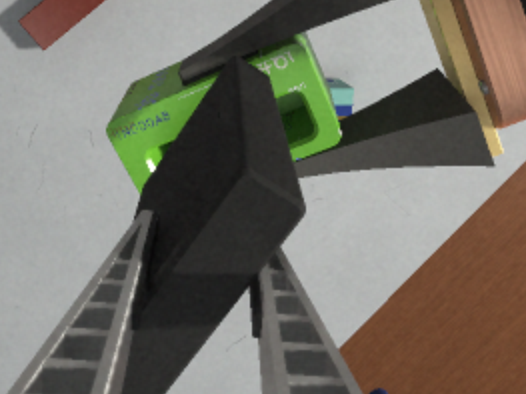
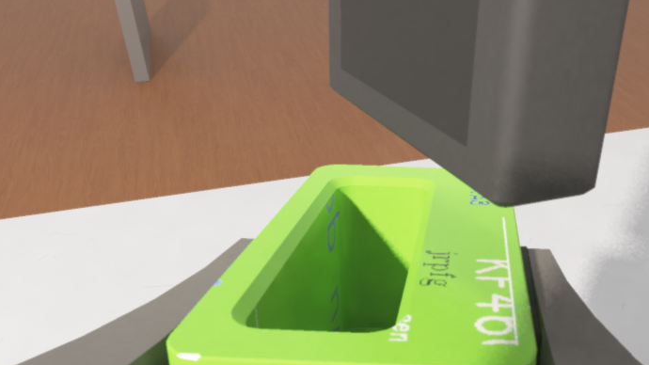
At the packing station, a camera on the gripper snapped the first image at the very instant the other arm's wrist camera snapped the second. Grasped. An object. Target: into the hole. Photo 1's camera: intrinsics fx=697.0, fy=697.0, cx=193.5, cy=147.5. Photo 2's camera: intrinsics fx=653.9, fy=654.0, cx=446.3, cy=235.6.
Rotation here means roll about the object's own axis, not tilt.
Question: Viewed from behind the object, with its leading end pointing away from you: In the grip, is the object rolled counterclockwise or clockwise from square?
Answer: Clockwise
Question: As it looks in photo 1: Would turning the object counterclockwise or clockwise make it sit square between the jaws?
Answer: Counterclockwise
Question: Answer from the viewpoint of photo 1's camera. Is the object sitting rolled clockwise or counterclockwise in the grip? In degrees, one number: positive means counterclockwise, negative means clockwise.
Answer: -30.0
